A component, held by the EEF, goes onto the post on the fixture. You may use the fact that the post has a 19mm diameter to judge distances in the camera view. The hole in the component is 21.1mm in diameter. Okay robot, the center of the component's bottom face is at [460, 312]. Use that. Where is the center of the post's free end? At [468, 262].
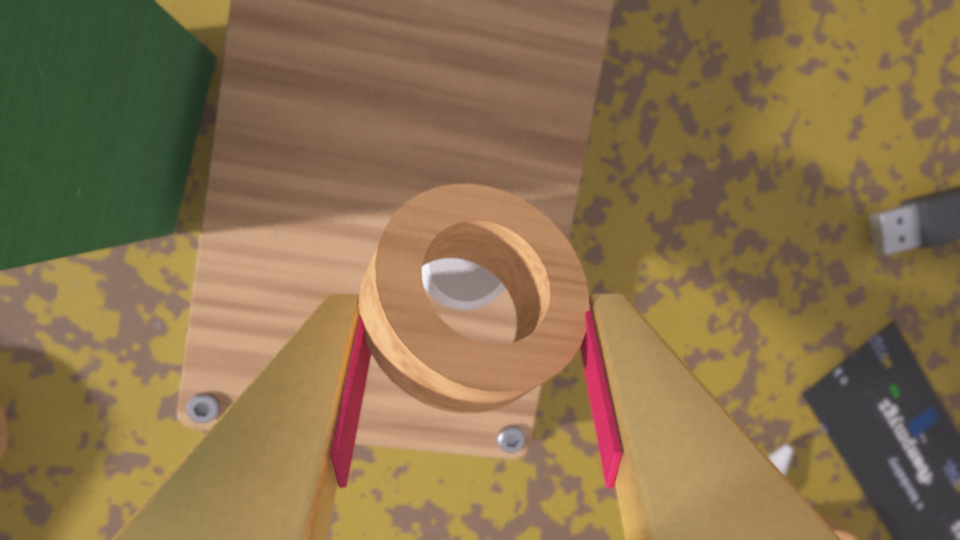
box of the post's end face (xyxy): [428, 223, 506, 301]
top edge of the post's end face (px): [467, 223]
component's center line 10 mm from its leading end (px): [480, 288]
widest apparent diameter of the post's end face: 79 px
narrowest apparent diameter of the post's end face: 77 px
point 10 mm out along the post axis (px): [477, 269]
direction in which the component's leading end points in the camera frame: [-0.34, 0.43, 0.83]
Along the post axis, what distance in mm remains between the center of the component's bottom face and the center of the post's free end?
Can't tell exactly from nearly end-on: probably 8 to 20 mm. A side view would help.
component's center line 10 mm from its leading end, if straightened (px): [470, 324]
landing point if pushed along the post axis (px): [451, 301]
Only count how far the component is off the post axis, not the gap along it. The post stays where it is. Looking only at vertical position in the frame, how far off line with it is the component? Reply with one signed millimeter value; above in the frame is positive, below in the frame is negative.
-7 mm
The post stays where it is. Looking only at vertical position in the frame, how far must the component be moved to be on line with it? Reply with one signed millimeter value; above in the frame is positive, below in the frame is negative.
+7 mm
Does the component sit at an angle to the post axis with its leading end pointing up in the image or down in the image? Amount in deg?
32.5° down
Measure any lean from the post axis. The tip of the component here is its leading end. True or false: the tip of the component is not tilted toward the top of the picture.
True
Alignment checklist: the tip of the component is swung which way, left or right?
left
